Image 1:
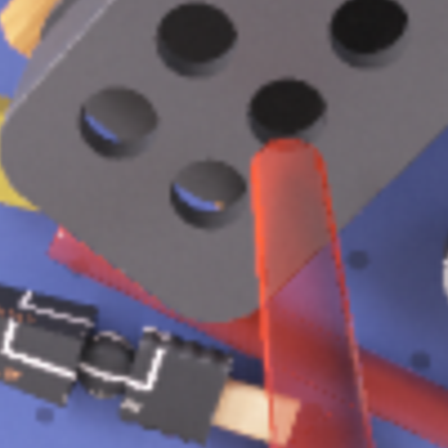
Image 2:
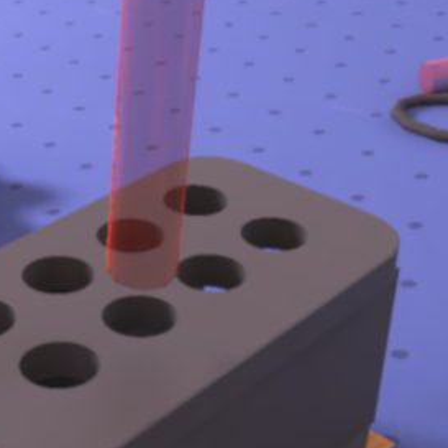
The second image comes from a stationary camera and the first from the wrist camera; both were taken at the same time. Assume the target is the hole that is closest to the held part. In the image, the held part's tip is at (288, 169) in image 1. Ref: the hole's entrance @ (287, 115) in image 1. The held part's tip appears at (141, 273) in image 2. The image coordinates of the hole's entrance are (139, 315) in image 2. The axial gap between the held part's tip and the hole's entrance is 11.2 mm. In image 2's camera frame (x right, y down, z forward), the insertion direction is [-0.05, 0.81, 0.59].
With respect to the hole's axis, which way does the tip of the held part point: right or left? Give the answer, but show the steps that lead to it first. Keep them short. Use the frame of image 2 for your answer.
Tip at (141, 273)
30 mm back along its center line: (155, 102)
If it were straight, that would be at (145, 101)
The difference has a component of 10.1 px right
At about 6.67 px/mm, that's 10.1 / 6.67 = 1.5 mm
Its tail end leans asin(1.5 / 30) = 3° that way, so its tip points left
=> Left
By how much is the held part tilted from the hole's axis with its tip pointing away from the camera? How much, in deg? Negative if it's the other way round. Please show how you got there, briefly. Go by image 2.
Tip at (141, 273)
30 mm back along its center line: (155, 102)
If it were straight, that would be at (145, 101)
The difference has a component of 0.2 px closer to the camera
At about 2.75 px/mm, that's 0.2 / 2.75 = 0.1 mm
Its tail end leans asin(0.1 / 30) = 0° that way
=> 0
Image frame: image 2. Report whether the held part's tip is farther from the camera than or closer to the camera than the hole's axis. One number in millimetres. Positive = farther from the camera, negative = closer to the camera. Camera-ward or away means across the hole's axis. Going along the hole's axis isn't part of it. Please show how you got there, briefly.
Image 2: tip at (141, 273), hole at (139, 315)
Image 1: tip at (288, 169), hole at (287, 115)
Let g be the gap along the axis, d the offset away from image 2's camera, and s the offset to the right in image 2
s ≈ 0.1 mm
In image 2 it looks 7.0 mm out along the axis: 0.83 g + 0.55 d = 7.0
In image 1 it looks 8.4 mm out along the axis: 0.4 g - 0.91 d + 0.03 s = 8.4
Solving: g = 11.3 mm, d = -4.3 mm
=> -4.3
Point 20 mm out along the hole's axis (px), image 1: (288, 169)
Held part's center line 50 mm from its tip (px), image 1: (309, 341)
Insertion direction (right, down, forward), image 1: [0.01, -0.42, 0.91]
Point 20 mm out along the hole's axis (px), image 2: (141, 213)
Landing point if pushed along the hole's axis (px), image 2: (140, 329)
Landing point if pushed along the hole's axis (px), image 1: (287, 139)
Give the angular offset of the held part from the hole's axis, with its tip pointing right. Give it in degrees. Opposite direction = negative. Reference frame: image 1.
-3
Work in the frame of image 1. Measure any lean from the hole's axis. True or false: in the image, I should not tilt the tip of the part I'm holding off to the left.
True
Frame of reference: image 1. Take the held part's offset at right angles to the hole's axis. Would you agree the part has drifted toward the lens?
No
